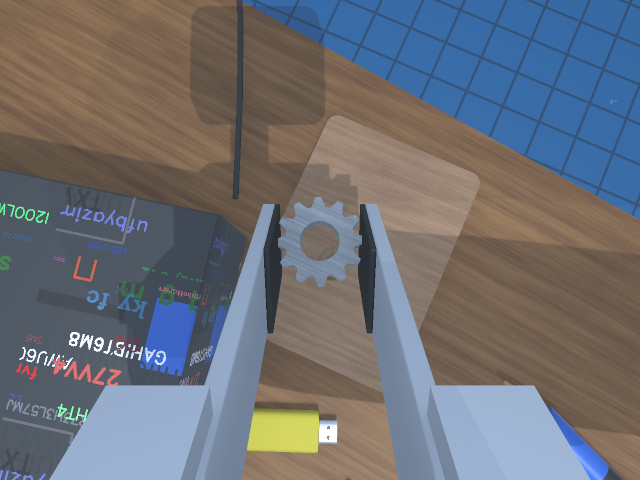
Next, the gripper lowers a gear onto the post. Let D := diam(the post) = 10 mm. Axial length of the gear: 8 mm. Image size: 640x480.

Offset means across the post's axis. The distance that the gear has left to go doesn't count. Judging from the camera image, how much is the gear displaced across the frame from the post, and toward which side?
4 mm toward the left
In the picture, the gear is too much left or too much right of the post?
Too much left
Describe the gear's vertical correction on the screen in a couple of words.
Move it down
